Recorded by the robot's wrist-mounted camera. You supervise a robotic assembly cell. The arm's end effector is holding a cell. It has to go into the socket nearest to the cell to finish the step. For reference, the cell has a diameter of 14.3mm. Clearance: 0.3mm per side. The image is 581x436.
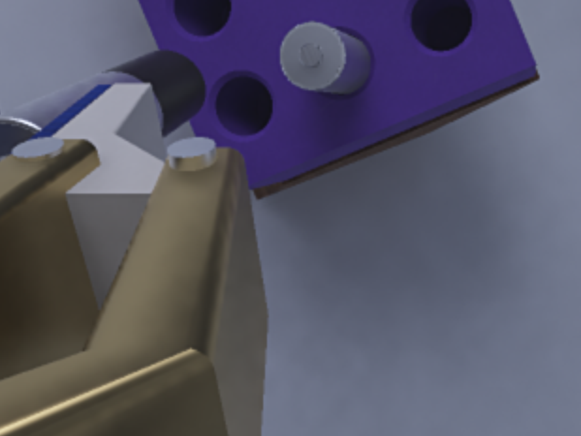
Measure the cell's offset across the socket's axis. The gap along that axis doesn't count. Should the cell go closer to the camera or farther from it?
Farther
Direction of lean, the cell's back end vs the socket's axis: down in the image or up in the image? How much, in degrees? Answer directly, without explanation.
down, 14 deg
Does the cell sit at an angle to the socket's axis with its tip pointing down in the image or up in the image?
up
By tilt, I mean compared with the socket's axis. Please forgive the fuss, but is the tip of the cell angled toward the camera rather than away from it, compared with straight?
No
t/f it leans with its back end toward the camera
true
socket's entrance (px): (241, 106)
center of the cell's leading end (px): (169, 86)
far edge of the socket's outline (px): (212, 104)
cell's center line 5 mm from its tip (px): (158, 92)
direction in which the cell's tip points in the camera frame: [0.00, -0.32, 0.95]
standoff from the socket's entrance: 38 mm
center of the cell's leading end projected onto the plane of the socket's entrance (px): (247, 93)
